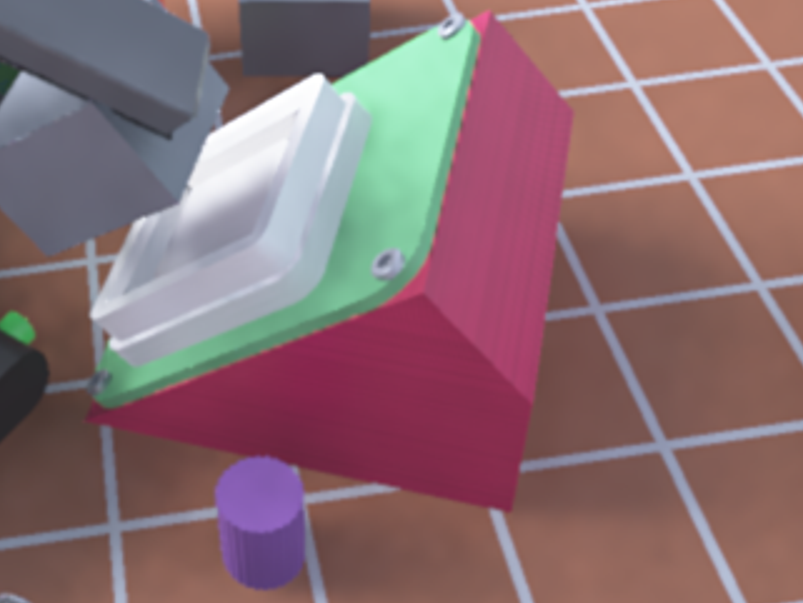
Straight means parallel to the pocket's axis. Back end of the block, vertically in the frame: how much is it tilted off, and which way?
5°, up
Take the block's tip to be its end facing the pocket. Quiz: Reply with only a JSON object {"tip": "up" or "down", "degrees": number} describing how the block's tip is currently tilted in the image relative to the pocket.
{"tip": "down", "degrees": 5}
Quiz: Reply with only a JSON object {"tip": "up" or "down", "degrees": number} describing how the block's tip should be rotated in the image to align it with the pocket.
{"tip": "up", "degrees": 5}
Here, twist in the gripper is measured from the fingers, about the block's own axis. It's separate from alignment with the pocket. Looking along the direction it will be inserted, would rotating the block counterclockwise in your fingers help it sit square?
No
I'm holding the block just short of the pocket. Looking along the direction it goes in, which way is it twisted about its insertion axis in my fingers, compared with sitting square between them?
Counterclockwise
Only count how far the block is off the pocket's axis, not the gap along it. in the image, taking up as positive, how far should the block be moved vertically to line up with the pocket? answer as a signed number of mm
+6.0 mm
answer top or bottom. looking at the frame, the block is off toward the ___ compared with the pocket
bottom
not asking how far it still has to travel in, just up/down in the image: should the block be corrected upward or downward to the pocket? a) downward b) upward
b
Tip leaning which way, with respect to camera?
Away from the camera.
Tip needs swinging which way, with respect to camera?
Toward the camera.
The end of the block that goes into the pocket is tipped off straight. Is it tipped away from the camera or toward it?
away
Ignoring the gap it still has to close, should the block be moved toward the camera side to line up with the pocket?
No
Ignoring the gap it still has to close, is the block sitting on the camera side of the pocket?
Yes
